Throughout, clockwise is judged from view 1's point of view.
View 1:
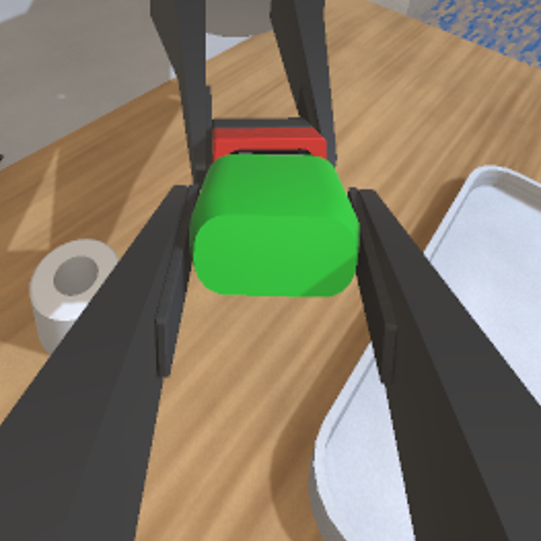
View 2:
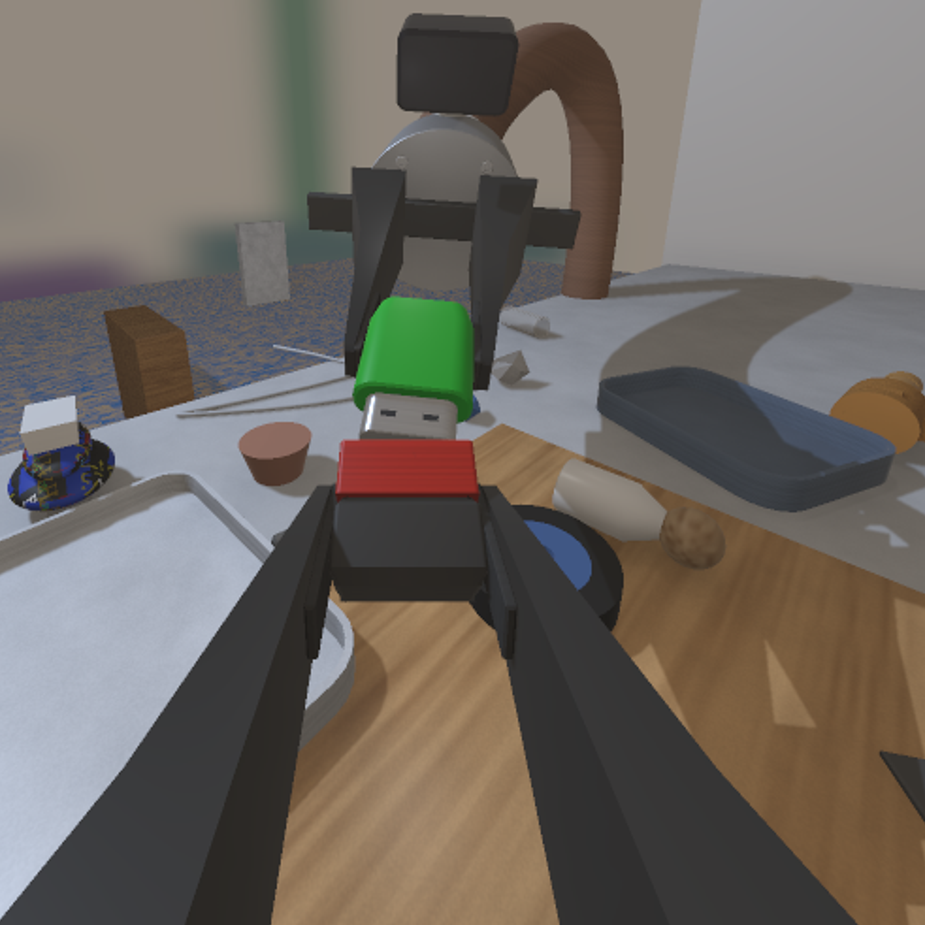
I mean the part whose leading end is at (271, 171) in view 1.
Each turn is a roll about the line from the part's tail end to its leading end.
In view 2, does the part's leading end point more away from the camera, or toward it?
toward
